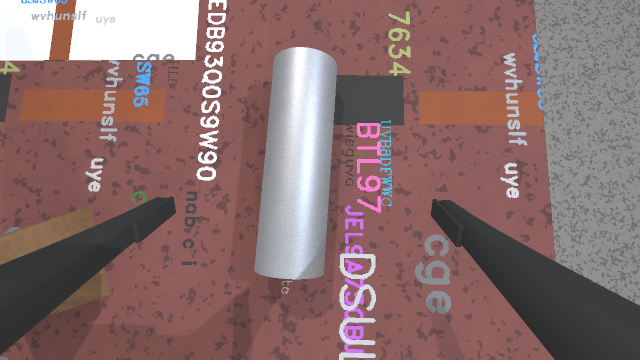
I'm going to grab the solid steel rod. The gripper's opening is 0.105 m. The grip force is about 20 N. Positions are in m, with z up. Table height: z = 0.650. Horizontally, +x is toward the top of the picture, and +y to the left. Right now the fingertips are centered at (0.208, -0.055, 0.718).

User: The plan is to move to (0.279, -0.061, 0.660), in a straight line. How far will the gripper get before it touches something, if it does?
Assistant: All the way

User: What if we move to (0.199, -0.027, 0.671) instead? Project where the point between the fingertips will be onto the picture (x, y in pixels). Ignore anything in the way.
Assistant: (259, 223)

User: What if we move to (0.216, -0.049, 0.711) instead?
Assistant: (289, 186)

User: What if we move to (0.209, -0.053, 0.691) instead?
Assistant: (302, 204)

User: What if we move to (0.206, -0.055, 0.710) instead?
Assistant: (303, 210)
